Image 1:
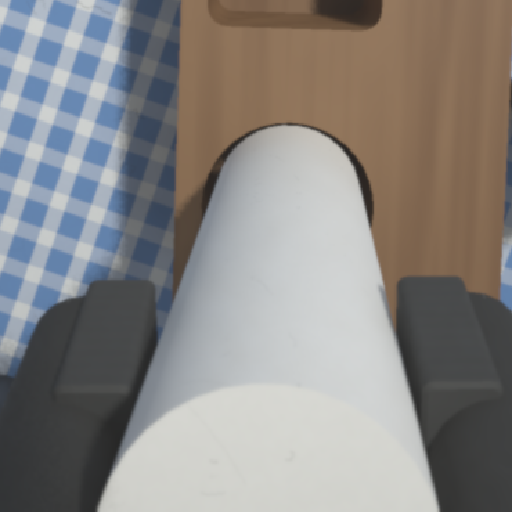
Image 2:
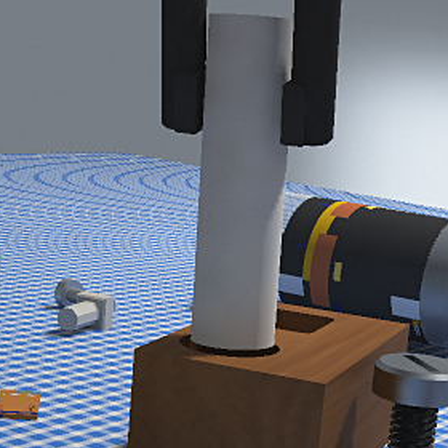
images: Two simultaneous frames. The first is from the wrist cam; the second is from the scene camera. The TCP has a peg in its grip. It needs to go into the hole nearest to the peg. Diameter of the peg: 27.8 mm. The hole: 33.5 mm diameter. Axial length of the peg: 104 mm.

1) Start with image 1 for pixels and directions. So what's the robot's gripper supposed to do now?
Move the peg 2.4 mm further from the camera. Then guide it straight in.
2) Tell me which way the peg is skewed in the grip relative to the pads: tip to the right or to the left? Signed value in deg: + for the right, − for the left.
1.9
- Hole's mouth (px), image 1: (287, 207)
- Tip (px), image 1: (288, 196)
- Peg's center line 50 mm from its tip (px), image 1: (282, 295)
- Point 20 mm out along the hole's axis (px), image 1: (289, 243)
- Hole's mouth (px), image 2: (229, 344)
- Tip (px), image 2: (232, 341)
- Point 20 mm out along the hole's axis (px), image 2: (234, 285)
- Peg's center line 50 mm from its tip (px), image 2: (242, 190)
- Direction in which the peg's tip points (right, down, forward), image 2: [-0.07, 0.97, 0.22]
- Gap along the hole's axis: 0.7 mm
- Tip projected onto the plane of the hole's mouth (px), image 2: (232, 343)
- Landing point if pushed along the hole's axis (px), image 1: (287, 195)
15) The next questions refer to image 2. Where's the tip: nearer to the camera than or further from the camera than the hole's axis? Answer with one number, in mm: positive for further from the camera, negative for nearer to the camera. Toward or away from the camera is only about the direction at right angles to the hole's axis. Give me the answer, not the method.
2.3
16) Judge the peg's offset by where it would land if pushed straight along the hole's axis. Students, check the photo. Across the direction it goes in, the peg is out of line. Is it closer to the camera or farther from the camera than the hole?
Farther
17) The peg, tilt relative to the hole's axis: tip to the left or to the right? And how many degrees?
Right, 1.5°
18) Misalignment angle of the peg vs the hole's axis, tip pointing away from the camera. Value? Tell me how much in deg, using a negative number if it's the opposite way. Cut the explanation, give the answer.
-1.9
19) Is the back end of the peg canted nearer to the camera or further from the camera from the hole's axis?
Further
